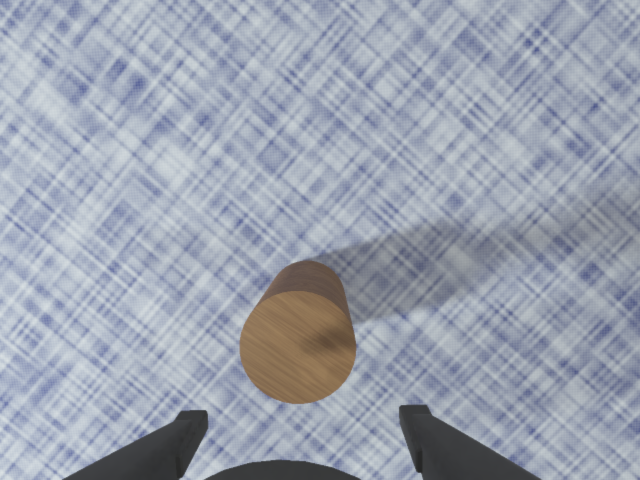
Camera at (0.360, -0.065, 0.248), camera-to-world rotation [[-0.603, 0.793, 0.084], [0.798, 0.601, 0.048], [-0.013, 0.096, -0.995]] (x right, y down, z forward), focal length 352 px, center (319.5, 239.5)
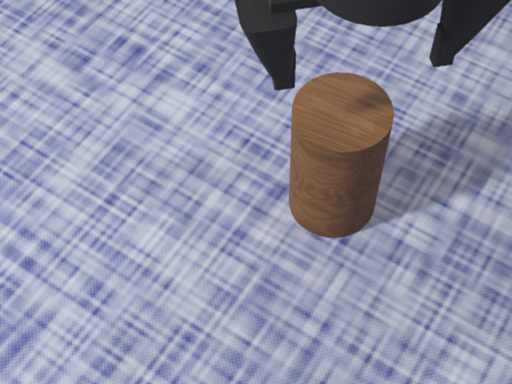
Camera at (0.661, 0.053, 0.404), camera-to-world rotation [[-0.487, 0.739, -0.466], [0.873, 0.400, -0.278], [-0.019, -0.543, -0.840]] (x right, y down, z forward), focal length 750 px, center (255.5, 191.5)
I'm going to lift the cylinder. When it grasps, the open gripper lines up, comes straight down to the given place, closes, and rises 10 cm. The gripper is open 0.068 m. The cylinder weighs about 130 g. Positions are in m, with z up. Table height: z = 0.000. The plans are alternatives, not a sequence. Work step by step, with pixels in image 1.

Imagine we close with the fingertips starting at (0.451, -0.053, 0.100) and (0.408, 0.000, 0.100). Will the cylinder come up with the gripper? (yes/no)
Open fingertips: (222, 387) and (376, 383)
Their height above the table: 0.100 m
Way in: clear.
Between the pads: nothing. They close 0.009 m short of it.
Answer: no

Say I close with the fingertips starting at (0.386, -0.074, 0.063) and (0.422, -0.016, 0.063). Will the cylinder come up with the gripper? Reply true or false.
Open fingertips: (280, 235) and (327, 351)
Their height above the table: 0.063 m
Way in: a finger hits the cylinder at (321, 379).
Answer: false

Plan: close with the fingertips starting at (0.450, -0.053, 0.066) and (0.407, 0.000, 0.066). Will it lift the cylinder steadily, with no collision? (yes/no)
Open fingertips: (241, 352) and (367, 349)
Their height above the table: 0.066 m
Way in: clear.
The fingers overlap it by 0.025 m from their tips.
Width at the pads: 0.050 m
Once gripped, the pads press on it about 20° from head-on.
Weight: about 130 g
Center of mass: (303, 317), 0.012 m horizontally from the middle of where it's gripped
The pads can hold that.
Answer: yes

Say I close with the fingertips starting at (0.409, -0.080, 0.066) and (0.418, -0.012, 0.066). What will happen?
Open fingertips: (245, 264) and (336, 352)
Their height above the table: 0.066 m
Way in: a finger hits the cylinder at (335, 378).
Answer: A finger hits the cylinder on the way in.

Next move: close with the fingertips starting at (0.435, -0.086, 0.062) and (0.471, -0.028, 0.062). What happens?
Open fingertips: (209, 294) and (257, 405)
Their height above the table: 0.062 m
Way in: clear.
Between the pads: nothing. They close 0.010 m to the side of it.
Answer: The fingers miss it, and close on air.
